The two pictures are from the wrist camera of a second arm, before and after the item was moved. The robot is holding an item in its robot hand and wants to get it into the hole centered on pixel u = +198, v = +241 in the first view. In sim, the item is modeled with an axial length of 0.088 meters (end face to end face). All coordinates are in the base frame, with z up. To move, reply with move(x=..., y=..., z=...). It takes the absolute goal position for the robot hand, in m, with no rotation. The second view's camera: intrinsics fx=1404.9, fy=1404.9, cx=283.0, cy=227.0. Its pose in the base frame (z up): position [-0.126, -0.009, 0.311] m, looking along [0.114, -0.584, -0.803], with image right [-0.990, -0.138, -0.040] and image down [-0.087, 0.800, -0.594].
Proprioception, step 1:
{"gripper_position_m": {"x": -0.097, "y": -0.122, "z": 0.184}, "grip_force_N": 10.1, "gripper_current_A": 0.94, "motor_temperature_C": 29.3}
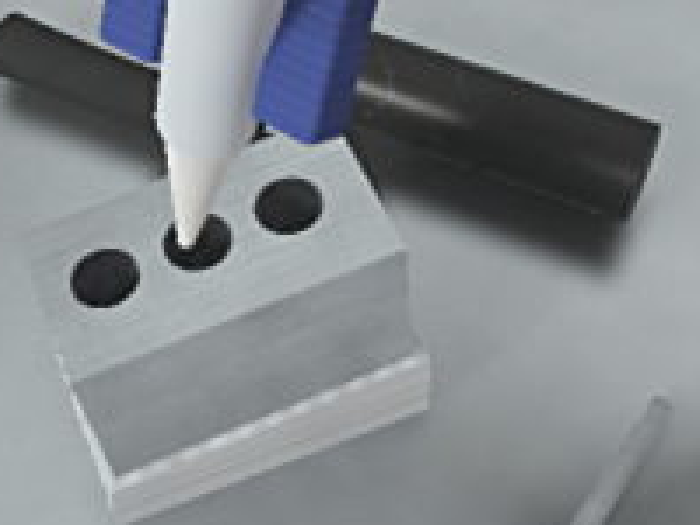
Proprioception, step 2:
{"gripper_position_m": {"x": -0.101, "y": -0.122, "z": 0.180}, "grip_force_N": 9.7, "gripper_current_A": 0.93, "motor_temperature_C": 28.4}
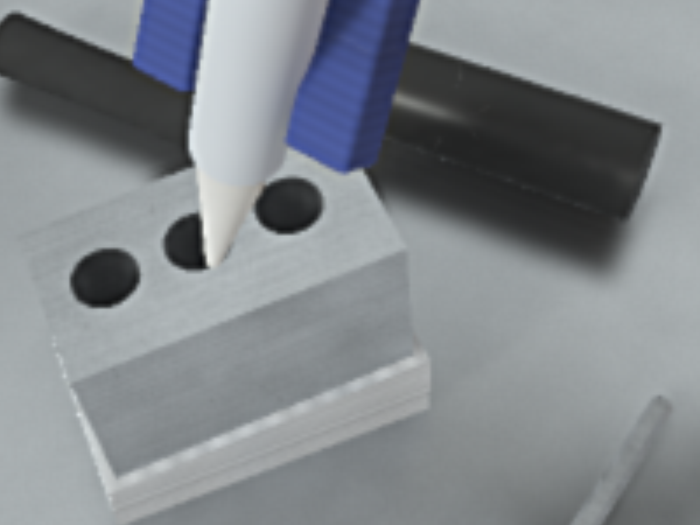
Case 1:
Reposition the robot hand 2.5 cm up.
move(x=-0.101, y=-0.122, z=0.205)
